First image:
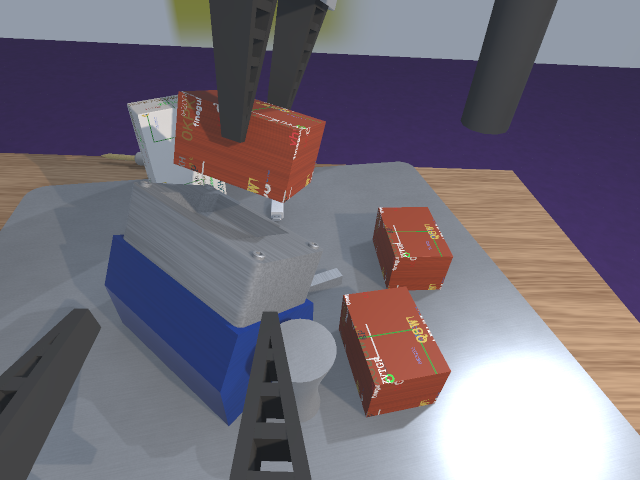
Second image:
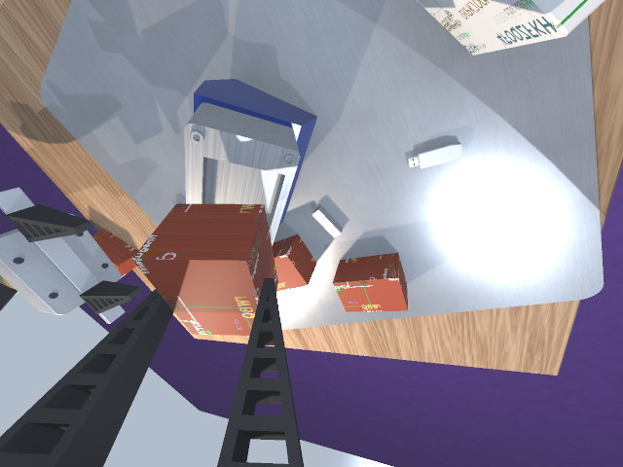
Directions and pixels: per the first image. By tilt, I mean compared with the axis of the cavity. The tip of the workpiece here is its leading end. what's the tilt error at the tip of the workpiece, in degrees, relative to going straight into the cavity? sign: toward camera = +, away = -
-8°
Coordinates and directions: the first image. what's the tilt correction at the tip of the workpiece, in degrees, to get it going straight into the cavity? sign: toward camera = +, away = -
+8°
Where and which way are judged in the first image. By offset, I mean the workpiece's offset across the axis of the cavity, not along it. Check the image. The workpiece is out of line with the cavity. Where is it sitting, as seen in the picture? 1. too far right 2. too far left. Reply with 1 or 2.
1
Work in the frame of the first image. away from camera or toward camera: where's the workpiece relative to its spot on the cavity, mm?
toward camera, 4.2 mm
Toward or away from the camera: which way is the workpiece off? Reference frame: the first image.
Toward the camera
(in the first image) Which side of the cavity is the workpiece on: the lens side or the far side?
the lens side
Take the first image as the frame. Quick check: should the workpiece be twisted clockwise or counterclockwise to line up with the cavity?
clockwise
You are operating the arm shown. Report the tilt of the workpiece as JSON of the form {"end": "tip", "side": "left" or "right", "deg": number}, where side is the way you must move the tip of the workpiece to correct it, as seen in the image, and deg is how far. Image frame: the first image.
{"end": "tip", "side": "left", "deg": 6}
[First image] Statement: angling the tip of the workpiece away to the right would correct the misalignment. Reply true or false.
false
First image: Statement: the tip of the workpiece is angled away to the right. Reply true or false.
true
